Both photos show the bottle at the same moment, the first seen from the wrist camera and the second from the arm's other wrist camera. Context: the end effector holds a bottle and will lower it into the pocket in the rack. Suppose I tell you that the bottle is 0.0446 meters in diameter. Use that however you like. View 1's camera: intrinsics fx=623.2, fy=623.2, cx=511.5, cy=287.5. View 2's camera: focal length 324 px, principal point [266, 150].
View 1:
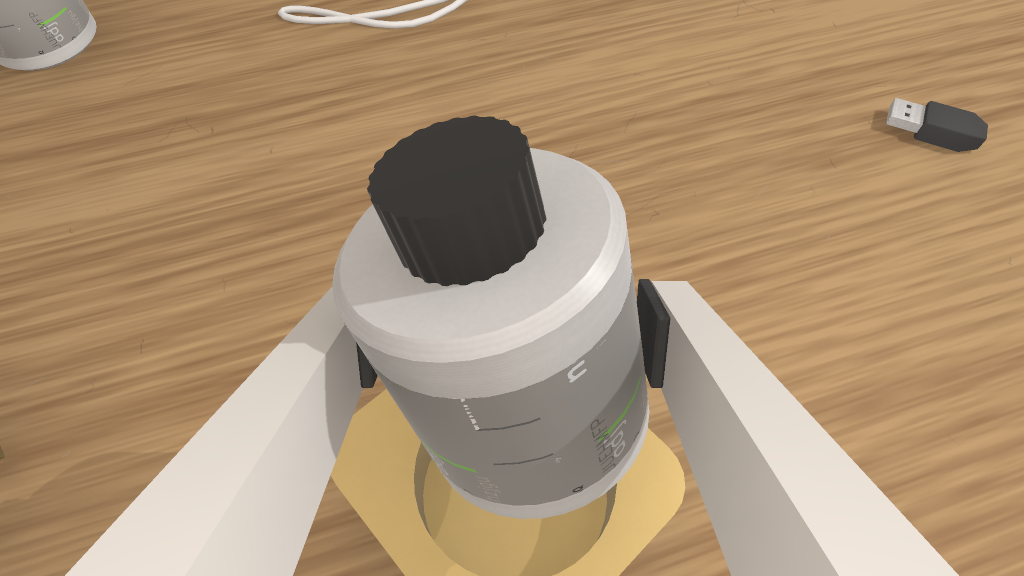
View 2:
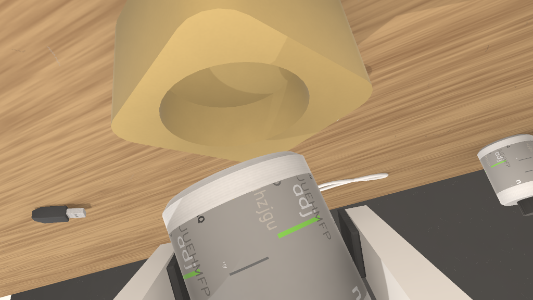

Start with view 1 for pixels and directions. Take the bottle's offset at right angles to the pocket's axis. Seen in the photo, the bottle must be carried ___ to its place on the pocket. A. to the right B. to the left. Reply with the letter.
B

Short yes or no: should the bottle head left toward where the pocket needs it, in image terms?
Yes
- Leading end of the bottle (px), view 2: [233, 181]
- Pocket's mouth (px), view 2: [236, 112]
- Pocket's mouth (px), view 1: [515, 471]
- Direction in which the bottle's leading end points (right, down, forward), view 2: [-0.40, -0.89, 0.23]
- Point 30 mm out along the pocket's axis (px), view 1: [516, 426]

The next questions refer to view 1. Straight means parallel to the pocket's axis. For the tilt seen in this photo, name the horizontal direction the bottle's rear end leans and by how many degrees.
Left, 14°

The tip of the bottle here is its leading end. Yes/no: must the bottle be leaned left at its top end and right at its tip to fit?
no
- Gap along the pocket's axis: 20.1 mm
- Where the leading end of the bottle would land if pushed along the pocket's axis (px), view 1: [535, 446]
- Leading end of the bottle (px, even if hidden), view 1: [538, 415]
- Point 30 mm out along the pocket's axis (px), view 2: [250, 205]

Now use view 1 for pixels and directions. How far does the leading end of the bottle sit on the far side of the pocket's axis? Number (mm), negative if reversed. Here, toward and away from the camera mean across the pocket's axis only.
6.1

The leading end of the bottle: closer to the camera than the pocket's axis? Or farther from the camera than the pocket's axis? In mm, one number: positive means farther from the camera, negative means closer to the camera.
6.1
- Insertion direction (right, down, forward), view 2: [-0.16, -0.89, 0.42]
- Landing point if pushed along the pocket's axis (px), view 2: [226, 124]

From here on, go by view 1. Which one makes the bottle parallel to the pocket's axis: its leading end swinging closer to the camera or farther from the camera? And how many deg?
11 degrees farther

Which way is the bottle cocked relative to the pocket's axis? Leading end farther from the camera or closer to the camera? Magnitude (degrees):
11 degrees closer

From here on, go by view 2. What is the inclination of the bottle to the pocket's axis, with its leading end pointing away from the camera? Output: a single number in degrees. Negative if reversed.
-10

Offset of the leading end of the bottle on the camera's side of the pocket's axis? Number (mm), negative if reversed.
-6.4

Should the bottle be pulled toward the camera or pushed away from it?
pulled
